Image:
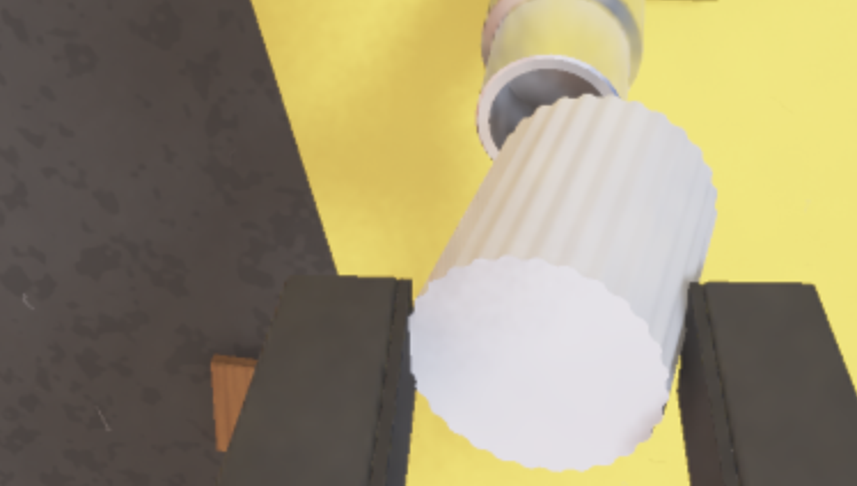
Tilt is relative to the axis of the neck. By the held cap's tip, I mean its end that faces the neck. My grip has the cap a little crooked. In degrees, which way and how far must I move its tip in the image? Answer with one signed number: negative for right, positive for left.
10°
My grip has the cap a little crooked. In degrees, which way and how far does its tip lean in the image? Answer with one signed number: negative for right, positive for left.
-10°
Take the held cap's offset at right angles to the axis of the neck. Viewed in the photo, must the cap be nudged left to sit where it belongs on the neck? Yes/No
Yes
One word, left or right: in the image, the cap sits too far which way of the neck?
right
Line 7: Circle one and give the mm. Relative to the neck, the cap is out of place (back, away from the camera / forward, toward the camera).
Forward, toward the camera, 0.7 mm
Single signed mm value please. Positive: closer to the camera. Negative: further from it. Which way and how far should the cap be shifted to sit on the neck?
-0.7
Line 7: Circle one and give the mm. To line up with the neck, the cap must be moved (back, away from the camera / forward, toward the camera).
Back, away from the camera, 0.7 mm
